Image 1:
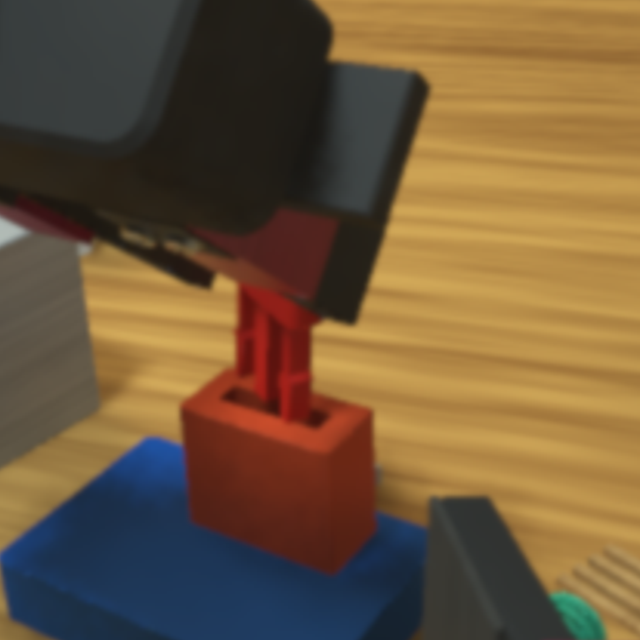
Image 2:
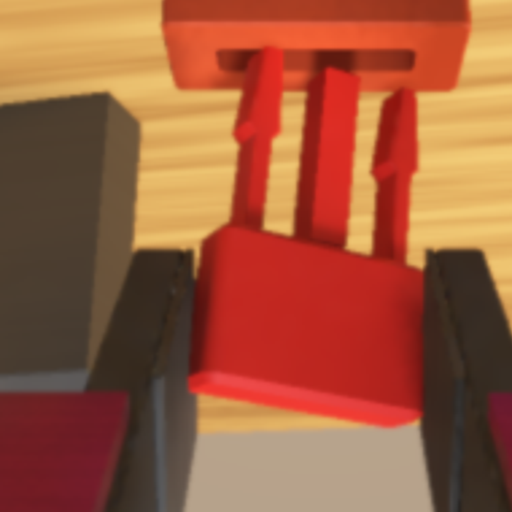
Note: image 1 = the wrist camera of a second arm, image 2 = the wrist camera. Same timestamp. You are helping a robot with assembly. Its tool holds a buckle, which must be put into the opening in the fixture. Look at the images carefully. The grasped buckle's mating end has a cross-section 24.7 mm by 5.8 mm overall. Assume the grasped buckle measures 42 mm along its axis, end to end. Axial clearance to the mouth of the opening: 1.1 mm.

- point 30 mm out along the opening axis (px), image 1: (266, 281)
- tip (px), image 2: (333, 76)
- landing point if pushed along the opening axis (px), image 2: (333, 69)
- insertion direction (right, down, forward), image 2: [0.00, -0.90, 0.44]
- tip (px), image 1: (271, 394)
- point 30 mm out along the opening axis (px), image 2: (315, 287)
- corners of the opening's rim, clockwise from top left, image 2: (215, 48), (417, 48), (413, 72), (218, 71)
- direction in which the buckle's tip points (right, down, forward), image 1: [0.01, 0.86, 0.51]
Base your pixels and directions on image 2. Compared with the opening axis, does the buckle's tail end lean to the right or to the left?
left
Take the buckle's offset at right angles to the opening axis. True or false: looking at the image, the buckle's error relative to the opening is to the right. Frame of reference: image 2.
True
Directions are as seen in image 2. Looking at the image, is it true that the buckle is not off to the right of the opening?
No
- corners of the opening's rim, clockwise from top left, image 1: (216, 399), (234, 385), (334, 414), (317, 430)
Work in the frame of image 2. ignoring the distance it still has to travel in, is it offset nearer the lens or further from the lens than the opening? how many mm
further from the lens, 3 mm
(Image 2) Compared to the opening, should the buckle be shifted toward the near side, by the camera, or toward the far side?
Toward the near side, 3 mm.
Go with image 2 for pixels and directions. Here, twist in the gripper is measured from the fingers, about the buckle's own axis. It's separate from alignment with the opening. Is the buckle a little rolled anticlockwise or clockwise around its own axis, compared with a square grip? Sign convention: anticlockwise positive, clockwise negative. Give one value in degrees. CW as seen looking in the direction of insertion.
-27
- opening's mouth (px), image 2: (316, 60)
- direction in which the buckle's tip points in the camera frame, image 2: [0.08, -0.90, 0.43]
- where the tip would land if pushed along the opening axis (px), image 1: (271, 398)
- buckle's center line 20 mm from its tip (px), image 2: (320, 222)
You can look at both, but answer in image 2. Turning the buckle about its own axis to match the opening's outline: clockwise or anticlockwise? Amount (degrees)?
27 degrees anticlockwise
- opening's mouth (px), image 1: (274, 406)
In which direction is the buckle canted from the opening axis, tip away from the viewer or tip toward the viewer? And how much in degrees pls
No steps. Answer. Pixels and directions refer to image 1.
3 degrees away
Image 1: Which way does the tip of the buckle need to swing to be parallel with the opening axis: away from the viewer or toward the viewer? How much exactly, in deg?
3 degrees toward
